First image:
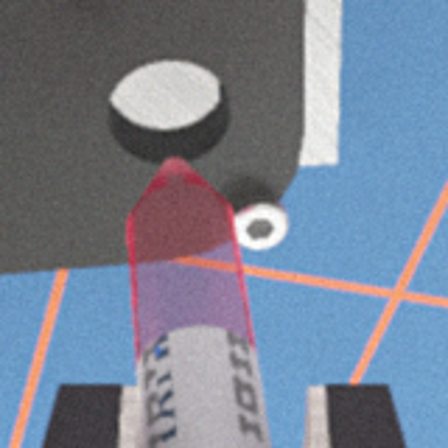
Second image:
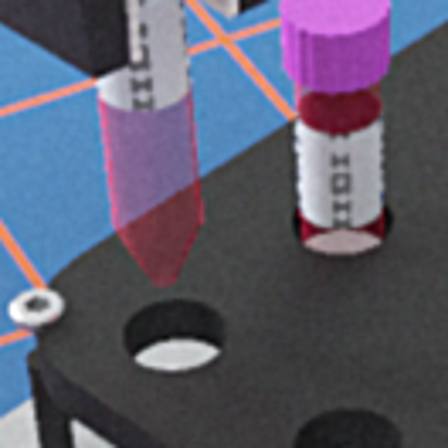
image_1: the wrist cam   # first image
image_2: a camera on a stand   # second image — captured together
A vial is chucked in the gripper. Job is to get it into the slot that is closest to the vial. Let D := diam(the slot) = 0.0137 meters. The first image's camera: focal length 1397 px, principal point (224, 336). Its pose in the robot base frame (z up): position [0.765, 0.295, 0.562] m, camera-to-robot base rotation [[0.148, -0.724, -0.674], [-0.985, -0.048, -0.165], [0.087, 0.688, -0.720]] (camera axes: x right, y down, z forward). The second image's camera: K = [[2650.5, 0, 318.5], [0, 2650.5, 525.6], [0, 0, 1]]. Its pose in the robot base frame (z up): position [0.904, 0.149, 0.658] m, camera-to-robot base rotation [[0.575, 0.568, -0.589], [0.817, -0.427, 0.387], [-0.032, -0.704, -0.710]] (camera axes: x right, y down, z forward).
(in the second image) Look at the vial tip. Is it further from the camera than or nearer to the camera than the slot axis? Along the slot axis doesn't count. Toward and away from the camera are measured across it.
further
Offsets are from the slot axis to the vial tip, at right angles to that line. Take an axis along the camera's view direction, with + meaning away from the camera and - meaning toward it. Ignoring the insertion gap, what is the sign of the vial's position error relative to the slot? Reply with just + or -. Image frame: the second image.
+
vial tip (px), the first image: (174, 168)
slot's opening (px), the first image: (169, 115)
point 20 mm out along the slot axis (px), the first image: (181, 229)
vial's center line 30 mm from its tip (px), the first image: (197, 366)
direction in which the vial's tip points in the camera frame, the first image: [-0.09, -0.69, 0.72]
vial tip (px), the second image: (164, 280)
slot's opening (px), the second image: (174, 333)
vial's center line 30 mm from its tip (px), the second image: (144, 86)
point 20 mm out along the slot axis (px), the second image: (163, 211)
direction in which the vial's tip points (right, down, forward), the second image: [0.04, 0.70, 0.71]
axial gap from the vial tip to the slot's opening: 8.3 mm
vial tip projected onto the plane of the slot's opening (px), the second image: (169, 329)
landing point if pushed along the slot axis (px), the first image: (170, 123)
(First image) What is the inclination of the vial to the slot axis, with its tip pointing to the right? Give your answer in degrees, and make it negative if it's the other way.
-0.3
